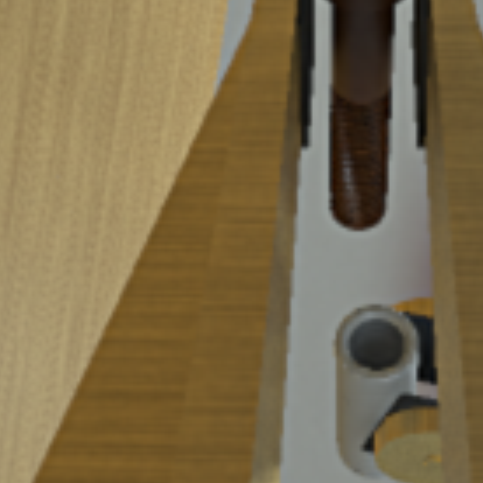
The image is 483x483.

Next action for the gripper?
Shift the gripped screw 3.0 mm to the right and 5.5 mm further from the camera. Then guide it straight in.
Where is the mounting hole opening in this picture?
(376, 341)
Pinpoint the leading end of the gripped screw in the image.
(358, 207)
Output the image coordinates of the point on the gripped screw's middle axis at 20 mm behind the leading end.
(360, 118)
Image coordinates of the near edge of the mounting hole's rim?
(376, 368)
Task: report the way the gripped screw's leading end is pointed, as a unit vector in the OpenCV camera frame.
[0.00, 0.73, 0.69]
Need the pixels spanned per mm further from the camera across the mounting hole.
5.7
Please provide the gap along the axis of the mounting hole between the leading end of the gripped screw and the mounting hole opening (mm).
47.0
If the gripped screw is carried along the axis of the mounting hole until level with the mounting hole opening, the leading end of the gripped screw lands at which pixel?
(357, 372)
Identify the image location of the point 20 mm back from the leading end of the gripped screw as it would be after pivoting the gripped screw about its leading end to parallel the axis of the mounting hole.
(358, 119)
